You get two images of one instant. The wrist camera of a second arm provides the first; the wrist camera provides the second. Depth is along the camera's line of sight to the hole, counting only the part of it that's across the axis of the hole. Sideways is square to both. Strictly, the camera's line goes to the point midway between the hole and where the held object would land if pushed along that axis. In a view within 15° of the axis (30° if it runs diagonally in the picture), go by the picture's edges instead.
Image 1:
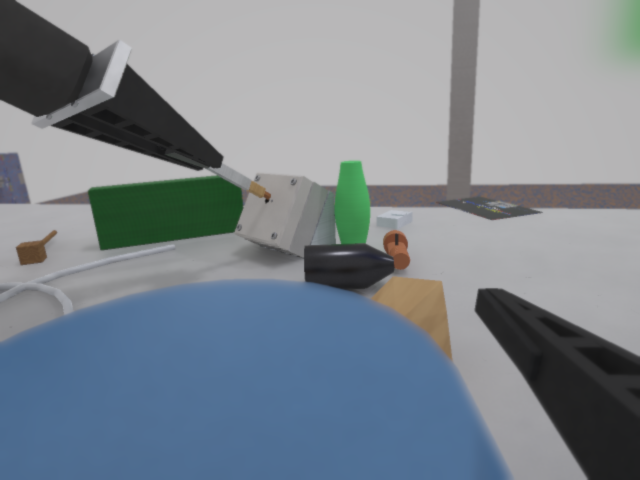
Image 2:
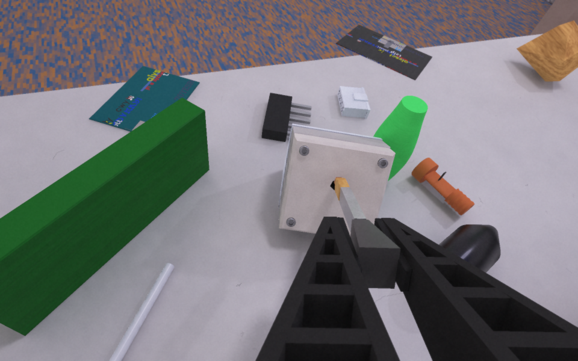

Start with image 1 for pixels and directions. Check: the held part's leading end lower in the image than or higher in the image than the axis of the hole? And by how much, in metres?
higher, 0.003 m
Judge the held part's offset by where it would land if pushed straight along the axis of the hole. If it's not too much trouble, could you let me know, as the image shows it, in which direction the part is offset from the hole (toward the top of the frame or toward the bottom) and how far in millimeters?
Toward the top of the frame, 3 mm
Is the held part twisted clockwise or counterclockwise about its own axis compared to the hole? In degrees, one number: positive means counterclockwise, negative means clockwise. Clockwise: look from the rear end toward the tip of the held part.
8
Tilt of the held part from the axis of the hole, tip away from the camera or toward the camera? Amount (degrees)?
toward, 1°
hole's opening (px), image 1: (267, 200)
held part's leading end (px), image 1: (269, 196)
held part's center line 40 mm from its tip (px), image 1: (224, 171)
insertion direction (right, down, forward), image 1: [0.62, 0.30, 0.72]
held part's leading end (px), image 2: (338, 180)
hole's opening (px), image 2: (335, 185)
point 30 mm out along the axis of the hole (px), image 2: (345, 210)
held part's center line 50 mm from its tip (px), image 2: (358, 225)
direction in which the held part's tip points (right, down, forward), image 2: [0.00, -0.31, 0.95]
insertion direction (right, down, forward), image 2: [-0.01, -0.33, 0.94]
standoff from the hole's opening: 0.000 m
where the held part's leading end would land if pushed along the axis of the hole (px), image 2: (338, 180)
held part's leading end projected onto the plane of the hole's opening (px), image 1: (269, 196)
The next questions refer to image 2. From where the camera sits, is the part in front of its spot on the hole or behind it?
in front
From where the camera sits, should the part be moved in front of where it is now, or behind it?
behind
